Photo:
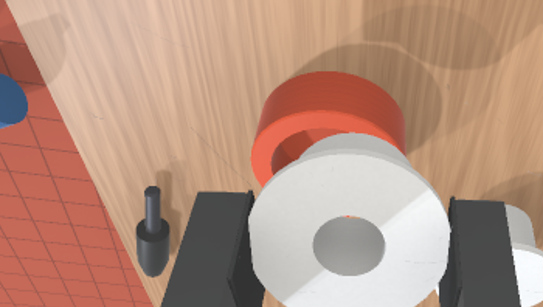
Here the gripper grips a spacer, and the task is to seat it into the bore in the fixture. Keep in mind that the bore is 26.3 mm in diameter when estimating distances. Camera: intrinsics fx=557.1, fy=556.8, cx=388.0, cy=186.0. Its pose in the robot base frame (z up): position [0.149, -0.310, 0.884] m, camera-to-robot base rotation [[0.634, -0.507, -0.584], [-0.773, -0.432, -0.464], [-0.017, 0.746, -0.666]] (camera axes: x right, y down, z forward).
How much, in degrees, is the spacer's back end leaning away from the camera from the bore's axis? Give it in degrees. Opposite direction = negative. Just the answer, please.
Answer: -20
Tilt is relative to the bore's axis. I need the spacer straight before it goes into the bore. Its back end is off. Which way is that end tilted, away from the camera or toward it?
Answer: Toward the camera.
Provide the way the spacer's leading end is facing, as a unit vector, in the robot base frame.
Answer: [-0.29, -0.19, -0.94]
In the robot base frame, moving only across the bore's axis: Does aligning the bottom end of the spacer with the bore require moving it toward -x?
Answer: yes
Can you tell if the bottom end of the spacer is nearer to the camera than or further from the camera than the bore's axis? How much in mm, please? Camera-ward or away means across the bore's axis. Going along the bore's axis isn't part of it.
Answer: 12.5 mm nearer
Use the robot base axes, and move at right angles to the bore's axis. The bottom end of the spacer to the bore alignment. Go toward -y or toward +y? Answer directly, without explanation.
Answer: -y
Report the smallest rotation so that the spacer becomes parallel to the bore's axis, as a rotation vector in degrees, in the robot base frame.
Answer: [11, -17, 0]
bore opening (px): (328, 170)
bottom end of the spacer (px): (353, 192)
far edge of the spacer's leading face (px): (347, 245)
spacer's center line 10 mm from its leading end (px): (351, 219)
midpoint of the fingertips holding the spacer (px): (353, 232)
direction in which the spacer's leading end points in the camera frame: [-0.01, -0.47, 0.88]
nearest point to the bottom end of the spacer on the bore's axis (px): (321, 228)
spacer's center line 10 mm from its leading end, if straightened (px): (350, 233)
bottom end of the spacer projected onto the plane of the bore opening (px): (358, 133)
